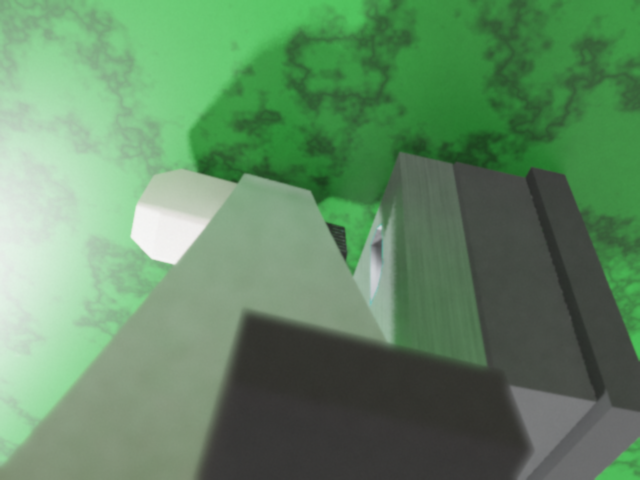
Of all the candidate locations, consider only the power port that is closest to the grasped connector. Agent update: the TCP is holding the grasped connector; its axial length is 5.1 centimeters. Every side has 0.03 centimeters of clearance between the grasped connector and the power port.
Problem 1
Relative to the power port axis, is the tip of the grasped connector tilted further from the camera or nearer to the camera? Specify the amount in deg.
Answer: further, 2.1°
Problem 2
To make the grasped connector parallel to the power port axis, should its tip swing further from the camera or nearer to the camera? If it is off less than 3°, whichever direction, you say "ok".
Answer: ok
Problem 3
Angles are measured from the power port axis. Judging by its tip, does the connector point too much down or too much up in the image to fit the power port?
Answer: down
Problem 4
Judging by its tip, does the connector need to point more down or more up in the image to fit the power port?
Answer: up
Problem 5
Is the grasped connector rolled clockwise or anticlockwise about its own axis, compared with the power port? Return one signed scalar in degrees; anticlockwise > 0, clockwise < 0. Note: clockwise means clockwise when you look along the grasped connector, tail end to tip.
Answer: 13.4
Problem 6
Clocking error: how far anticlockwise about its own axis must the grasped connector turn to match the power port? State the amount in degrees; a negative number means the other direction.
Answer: -13.4
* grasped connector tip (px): (340, 256)
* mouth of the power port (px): (376, 259)
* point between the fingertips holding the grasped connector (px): (263, 231)
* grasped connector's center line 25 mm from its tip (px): (246, 231)
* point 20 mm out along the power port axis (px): (299, 242)
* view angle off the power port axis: 78.8°
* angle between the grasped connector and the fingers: 90.0°
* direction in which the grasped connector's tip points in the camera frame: [0.96, 0.25, 0.14]
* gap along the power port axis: 8.4 mm
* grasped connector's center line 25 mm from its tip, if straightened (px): (245, 236)
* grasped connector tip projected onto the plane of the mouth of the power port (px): (372, 262)
